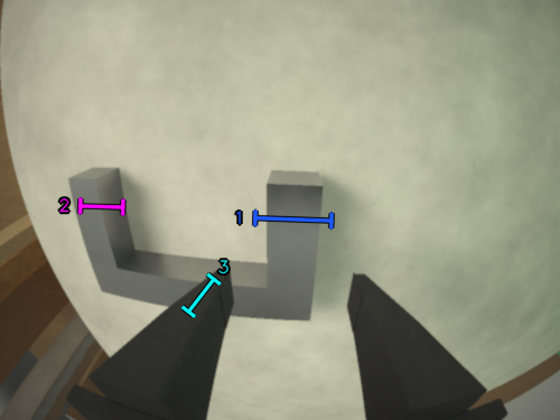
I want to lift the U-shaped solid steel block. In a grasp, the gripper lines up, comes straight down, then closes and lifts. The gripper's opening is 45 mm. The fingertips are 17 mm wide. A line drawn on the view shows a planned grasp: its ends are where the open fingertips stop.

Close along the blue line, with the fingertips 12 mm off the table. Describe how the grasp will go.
It swings in the fingers, since they grip too far from its center of mass.
